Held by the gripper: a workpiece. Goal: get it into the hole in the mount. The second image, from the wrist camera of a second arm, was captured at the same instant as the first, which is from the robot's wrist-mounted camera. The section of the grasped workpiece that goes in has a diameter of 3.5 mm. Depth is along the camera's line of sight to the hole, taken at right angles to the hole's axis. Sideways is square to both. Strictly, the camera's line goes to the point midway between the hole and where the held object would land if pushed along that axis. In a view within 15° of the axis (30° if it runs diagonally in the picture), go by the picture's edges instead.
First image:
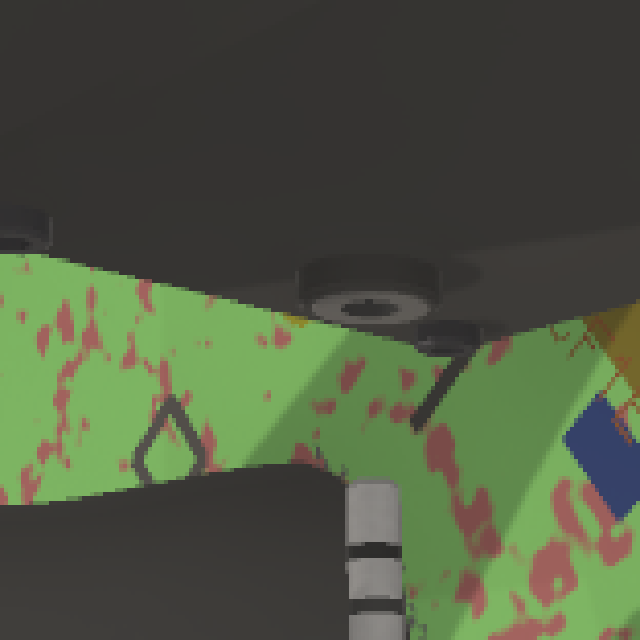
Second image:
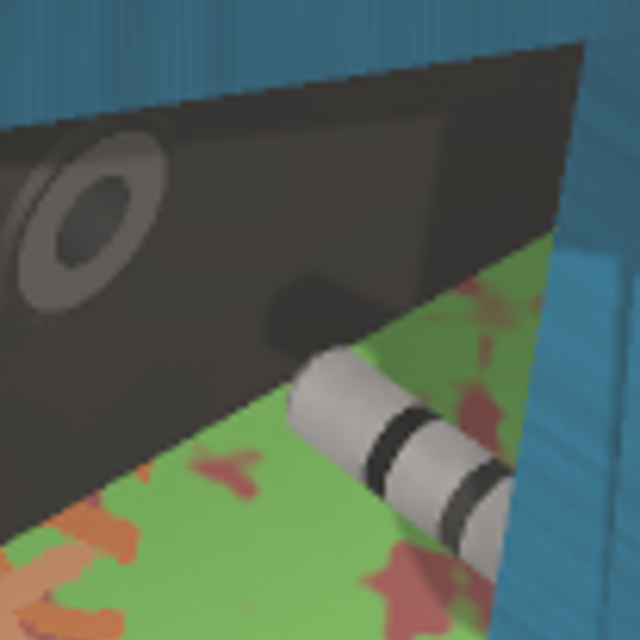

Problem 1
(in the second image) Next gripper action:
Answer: It's lined up and straight, so slide it straight in.
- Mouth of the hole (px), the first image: [370, 308]
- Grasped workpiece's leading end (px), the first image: [373, 480]
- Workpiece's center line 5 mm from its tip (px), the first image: [374, 558]
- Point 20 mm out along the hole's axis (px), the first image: [375, 620]
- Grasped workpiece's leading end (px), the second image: [310, 382]
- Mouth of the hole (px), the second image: [91, 221]
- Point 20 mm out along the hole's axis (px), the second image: [500, 524]
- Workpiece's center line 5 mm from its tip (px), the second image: [414, 460]
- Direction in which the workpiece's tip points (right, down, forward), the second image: [-0.68, -0.44, 0.59]
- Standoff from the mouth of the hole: 11.0 mm
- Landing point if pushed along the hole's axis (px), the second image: [92, 220]
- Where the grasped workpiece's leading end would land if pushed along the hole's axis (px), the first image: [370, 308]
